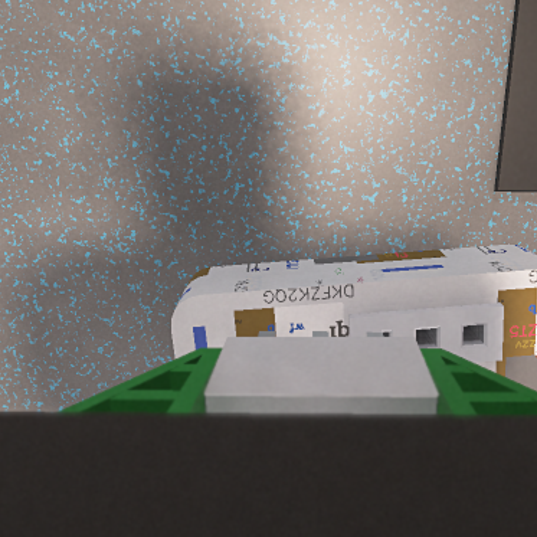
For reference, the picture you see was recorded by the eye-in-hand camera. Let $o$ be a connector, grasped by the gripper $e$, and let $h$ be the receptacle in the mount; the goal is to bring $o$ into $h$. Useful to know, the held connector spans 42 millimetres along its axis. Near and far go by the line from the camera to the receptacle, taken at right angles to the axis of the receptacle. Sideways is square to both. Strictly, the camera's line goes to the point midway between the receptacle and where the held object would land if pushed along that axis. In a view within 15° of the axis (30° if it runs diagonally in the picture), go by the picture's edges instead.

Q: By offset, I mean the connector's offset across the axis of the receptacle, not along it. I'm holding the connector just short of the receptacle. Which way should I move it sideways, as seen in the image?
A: Right.

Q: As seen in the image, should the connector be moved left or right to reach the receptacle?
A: Right

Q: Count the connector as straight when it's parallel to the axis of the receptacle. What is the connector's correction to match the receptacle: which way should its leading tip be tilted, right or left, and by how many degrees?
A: Left, 3 degrees

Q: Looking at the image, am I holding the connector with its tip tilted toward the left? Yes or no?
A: No

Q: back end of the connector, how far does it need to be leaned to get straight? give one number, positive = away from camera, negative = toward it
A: +2°

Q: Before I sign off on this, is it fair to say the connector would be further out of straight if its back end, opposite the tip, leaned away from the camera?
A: No

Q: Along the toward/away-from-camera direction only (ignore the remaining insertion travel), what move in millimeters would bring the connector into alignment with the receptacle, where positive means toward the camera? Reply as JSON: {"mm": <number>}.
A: {"mm": -16.9}

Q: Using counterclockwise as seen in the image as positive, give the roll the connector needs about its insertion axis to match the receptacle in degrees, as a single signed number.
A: 3

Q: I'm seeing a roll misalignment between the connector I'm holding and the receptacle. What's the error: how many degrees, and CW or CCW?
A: 3° CW

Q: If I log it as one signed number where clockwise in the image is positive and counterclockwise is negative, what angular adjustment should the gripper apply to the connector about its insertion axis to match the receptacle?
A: -3°
